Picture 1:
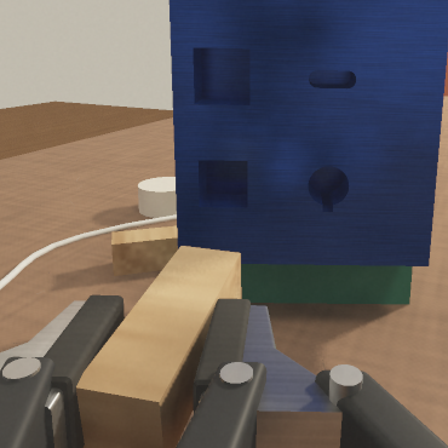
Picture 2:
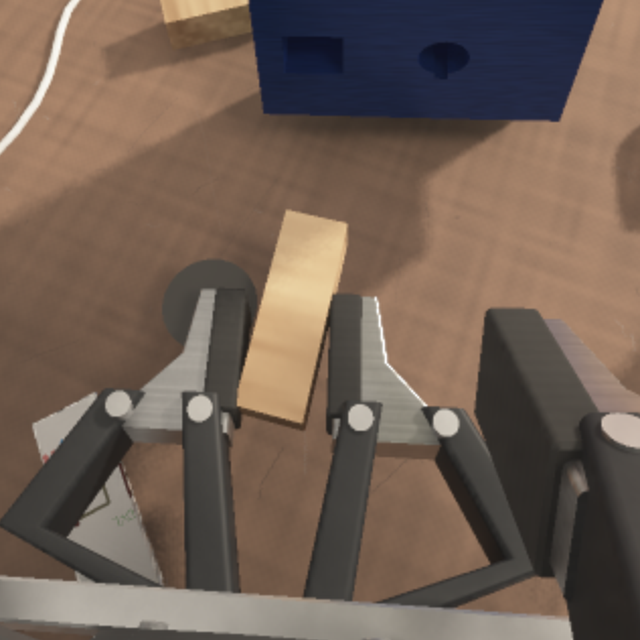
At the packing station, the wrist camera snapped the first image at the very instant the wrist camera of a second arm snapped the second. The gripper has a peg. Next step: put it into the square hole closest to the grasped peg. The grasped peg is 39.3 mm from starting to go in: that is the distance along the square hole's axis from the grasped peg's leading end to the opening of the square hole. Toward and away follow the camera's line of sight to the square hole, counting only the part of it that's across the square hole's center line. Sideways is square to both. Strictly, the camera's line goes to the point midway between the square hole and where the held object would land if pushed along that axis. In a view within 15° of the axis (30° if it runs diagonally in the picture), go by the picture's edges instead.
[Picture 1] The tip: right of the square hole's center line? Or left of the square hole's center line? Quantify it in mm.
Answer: 6 mm right
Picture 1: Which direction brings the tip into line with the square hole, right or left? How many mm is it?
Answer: 6 mm left
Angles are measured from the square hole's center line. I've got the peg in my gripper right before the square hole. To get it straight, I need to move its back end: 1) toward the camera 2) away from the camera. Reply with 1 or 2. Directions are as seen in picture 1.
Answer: 1
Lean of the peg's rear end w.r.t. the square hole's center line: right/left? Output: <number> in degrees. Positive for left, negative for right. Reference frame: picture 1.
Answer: 7.4
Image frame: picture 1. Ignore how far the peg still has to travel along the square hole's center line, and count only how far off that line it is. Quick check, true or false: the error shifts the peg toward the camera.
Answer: False
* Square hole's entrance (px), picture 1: (223, 184)
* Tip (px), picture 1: (211, 275)
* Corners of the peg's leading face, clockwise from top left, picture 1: (181, 245), (240, 252), (241, 304), (184, 296)
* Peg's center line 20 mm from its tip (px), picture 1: (173, 339)
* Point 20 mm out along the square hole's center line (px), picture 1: (212, 207)
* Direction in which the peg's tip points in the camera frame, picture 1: [0.17, -0.35, 0.92]
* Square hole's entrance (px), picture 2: (313, 55)
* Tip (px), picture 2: (317, 226)
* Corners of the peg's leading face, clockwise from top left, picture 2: (286, 209), (347, 223), (347, 243), (289, 230)
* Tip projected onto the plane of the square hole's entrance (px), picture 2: (325, 78)
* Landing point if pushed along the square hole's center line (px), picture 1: (232, 213)
